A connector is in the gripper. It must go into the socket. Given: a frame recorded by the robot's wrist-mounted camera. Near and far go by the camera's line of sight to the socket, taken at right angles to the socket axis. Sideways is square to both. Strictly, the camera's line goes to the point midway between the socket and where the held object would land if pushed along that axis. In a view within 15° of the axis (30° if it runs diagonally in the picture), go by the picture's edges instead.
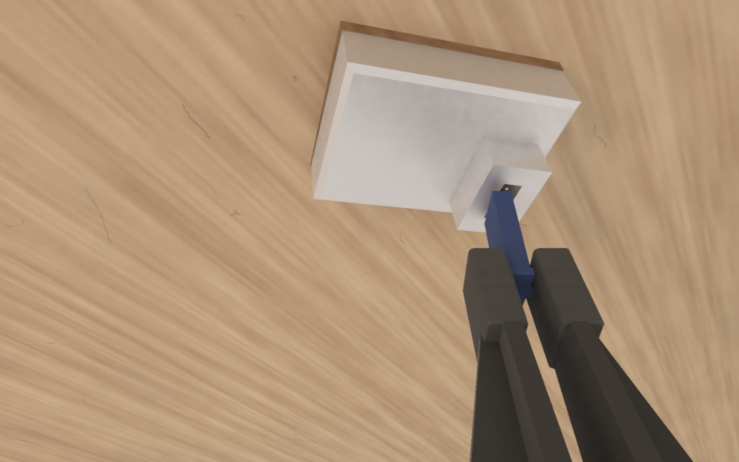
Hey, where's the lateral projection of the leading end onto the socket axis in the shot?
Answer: [504, 206]
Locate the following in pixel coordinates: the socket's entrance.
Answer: [502, 202]
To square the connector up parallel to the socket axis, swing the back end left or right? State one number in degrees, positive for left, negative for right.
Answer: -6
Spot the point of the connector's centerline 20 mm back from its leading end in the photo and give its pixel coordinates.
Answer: [509, 264]
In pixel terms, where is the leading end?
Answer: [497, 207]
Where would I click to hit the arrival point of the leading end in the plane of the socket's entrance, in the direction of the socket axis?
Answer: [495, 203]
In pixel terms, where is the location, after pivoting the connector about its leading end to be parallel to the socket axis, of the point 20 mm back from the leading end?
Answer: [518, 264]
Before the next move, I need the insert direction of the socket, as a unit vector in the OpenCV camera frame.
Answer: [-0.11, -0.75, 0.65]
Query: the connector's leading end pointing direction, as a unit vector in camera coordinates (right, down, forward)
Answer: [0.00, -0.75, 0.66]
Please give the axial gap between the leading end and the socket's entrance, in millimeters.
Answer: 1.5 mm
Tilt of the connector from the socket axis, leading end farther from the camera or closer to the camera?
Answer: farther
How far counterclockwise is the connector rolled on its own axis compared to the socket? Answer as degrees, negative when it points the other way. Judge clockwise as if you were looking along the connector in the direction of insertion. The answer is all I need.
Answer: 15
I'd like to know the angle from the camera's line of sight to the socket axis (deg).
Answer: 50 degrees
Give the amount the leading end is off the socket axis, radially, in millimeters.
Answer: 2.0 mm
